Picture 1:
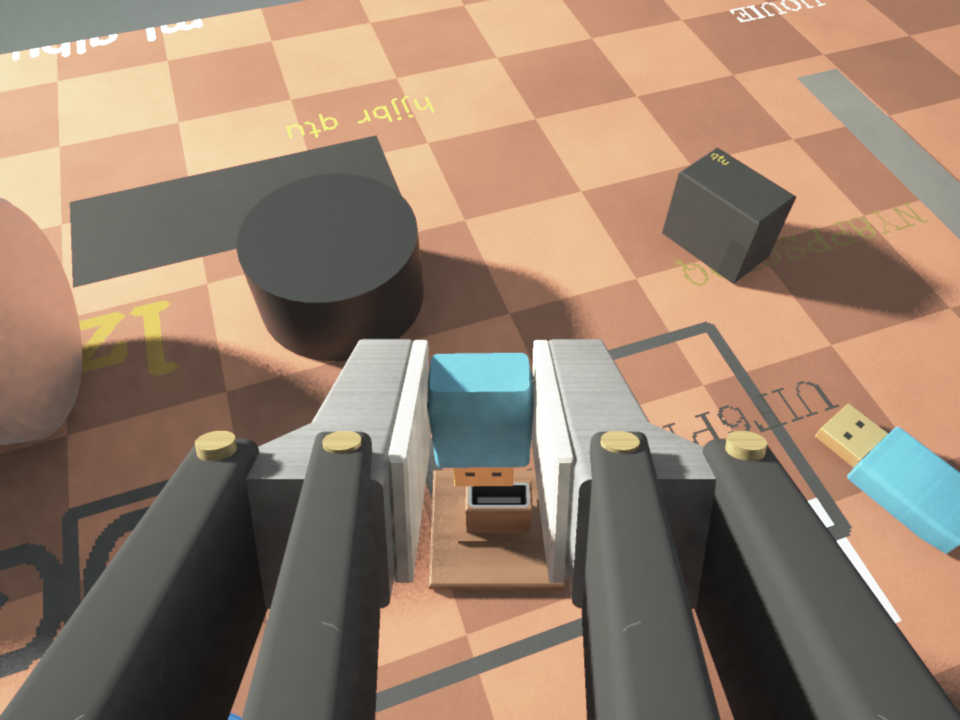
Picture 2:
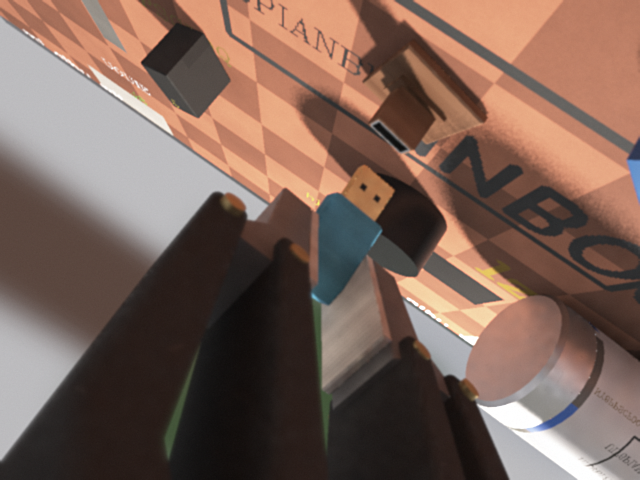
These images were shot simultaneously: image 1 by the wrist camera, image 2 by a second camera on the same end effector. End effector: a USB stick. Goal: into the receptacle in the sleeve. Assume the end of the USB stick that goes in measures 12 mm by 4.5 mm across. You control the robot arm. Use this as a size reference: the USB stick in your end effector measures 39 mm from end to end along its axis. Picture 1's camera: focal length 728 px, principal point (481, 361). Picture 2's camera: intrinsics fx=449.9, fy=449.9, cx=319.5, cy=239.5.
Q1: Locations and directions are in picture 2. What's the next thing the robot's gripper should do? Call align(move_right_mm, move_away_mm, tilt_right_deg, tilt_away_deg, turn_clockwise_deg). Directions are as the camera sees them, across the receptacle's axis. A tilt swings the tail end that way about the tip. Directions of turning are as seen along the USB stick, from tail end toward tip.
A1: align(-3.9, 1.2, -1, 0, 0)
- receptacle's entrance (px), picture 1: (498, 494)
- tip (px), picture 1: (484, 476)
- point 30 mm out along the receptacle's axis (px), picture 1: (502, 427)
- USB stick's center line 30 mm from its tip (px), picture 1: (480, 400)
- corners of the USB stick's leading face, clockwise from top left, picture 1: (455, 467), (512, 466), (513, 486), (454, 486)
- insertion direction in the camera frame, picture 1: [0.00, 0.58, 0.82]
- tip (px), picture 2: (377, 178)
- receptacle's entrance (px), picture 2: (390, 137)
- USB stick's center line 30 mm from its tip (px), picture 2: (320, 262)
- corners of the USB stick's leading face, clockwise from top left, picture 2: (358, 166), (365, 164), (395, 190), (387, 192)
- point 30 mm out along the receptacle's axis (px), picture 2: (334, 215)
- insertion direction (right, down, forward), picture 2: [0.57, -0.79, 0.21]
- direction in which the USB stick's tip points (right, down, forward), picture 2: [0.55, -0.81, 0.22]
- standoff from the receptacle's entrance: 14 mm
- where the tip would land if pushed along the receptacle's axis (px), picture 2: (401, 143)
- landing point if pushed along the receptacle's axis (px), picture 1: (483, 504)
